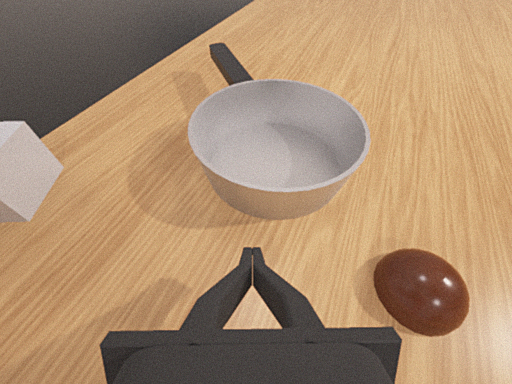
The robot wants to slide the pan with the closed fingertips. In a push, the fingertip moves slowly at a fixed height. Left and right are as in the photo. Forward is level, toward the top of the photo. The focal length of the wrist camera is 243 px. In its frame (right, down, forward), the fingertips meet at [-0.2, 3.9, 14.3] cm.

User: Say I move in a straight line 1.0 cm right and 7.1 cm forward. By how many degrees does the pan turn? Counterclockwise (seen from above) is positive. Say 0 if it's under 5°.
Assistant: 0
